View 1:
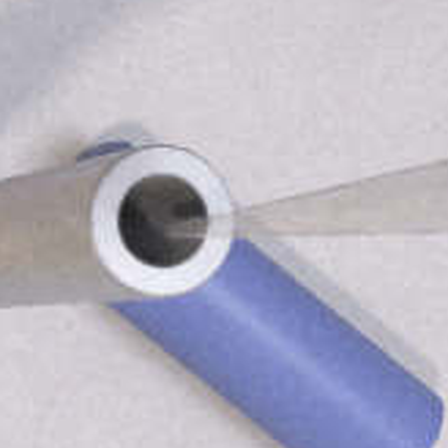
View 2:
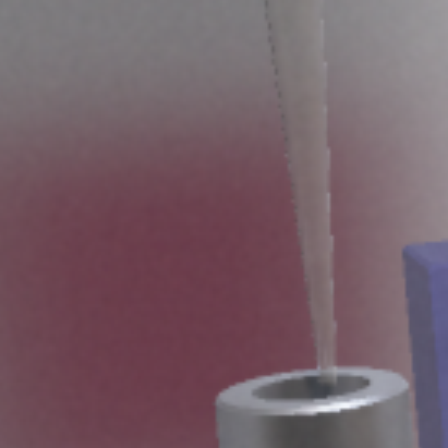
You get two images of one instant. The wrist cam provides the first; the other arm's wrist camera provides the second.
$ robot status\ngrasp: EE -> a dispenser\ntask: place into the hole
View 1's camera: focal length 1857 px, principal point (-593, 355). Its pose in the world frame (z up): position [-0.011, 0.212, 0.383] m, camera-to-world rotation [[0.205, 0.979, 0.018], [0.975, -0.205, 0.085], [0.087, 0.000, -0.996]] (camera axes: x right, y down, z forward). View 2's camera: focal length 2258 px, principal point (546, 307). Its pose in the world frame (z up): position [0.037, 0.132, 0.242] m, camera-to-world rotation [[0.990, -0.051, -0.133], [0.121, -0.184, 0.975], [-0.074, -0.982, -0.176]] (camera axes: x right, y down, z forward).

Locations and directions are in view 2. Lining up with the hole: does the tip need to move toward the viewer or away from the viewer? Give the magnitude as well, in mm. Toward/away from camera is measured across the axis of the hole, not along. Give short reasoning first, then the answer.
View 2: tip at (328, 383), hole at (311, 387)
View 1: tip at (172, 231), hole at (162, 220)
Let g be the gap along the axis, d the offset away from view 2's camera, and s the offset to the right in view 2
s ≈ 1.4 mm
In view 2 it looks 0.2 mm out along the axis: 0.98 g + 0.2 d = 0.2
In view 1 it looks 0.8 mm out along the axis: 0.46 g + 0.85 d + 0.26 s = 0.8
Solving: g = 0.1 mm, d = 0.5 mm
Final answer: Toward, 0.5 mm

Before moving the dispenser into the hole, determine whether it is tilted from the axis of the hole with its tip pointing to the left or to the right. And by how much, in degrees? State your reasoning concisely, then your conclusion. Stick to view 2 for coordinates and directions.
Tip at (328, 383)
20 mm back along its center line: (305, 133)
If it were straight, that would be at (305, 133)
The difference has a component of 0.5 px to the right
At about 12.86 px/mm, that's 0.5 / 12.86 = 0.0 mm
Its back end leans asin(0.0 / 20) = 0° that way
Final answer: 0°
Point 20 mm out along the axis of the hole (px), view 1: (274, 204)
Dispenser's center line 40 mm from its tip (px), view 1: (425, 199)
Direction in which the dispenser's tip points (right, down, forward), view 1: [-0.08, 0.00, 1.00]
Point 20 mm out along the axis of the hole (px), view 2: (287, 137)
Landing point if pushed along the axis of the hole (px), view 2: (328, 385)
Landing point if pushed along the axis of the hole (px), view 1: (171, 231)
